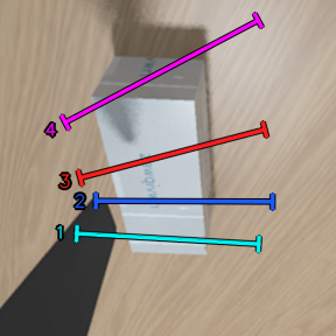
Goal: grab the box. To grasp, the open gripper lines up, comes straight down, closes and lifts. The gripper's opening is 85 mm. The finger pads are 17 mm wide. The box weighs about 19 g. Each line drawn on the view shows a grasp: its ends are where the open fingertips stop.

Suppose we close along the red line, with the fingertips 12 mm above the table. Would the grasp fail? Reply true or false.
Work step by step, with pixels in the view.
Open fingertips: [80, 177] and [264, 129]
Way in: clear.
The fingers overlap it by 13 mm from their tips.
Width at the pads: 43 mm
Once gripped, the pads press on it about 5° from head-on.
Weight: about 19 g
Center of mass: [164, 164], 4 mm horizontally from the middle of where it's gripped
The pads can hold that.
Answer: false
